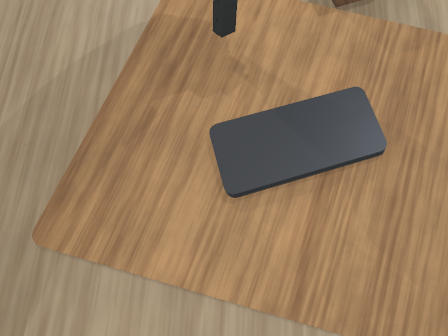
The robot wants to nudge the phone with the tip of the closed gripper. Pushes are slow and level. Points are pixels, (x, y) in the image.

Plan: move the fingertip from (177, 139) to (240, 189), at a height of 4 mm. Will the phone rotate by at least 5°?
Yes.
